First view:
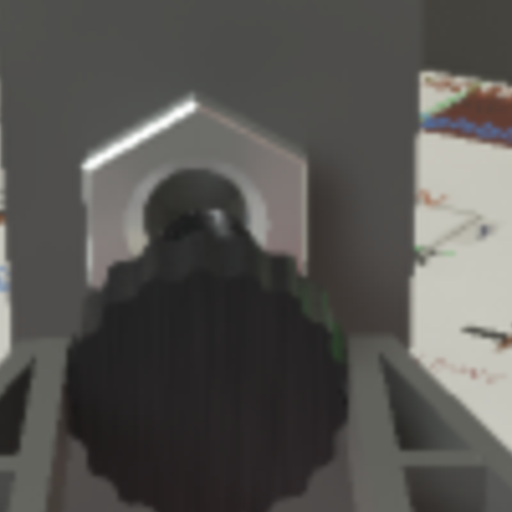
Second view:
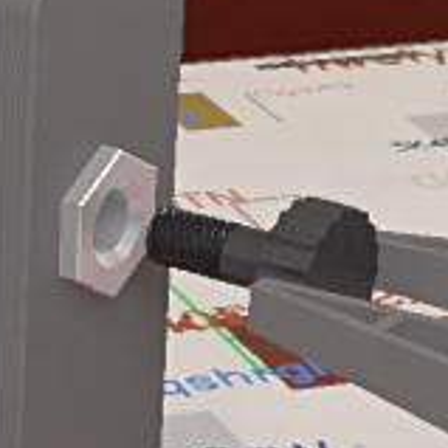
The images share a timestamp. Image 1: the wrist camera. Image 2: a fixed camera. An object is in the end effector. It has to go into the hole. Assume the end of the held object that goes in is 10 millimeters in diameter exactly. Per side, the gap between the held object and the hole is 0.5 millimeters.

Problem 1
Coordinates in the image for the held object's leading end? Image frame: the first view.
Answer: [206, 253]
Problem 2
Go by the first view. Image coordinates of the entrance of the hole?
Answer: [196, 225]
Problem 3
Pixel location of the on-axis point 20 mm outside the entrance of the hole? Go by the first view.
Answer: [196, 303]
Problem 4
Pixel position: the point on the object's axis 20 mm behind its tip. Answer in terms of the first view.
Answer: [206, 335]
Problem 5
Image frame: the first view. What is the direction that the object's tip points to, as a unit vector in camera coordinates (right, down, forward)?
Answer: [0.01, -0.45, 0.89]
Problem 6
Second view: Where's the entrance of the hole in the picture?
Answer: [118, 224]
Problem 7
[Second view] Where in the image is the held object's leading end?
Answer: [160, 233]
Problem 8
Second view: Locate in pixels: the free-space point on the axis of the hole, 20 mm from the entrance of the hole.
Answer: [223, 253]
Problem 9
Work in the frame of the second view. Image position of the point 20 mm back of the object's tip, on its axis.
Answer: [266, 262]
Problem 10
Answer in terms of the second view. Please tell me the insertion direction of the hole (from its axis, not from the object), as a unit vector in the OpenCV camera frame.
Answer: [-0.86, -0.20, 0.48]
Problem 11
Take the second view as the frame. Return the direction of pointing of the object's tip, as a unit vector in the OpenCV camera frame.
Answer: [-0.85, -0.20, 0.48]
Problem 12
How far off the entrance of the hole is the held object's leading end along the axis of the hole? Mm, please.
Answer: 7.5 mm
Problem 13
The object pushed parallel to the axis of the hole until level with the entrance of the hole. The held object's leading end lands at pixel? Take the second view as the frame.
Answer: [121, 223]
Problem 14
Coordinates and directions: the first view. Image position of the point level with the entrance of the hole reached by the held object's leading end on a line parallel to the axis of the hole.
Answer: [205, 226]
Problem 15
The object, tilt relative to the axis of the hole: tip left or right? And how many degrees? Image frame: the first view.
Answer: 0.2° right
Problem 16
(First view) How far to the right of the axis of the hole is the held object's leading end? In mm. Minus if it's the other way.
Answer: +1.0
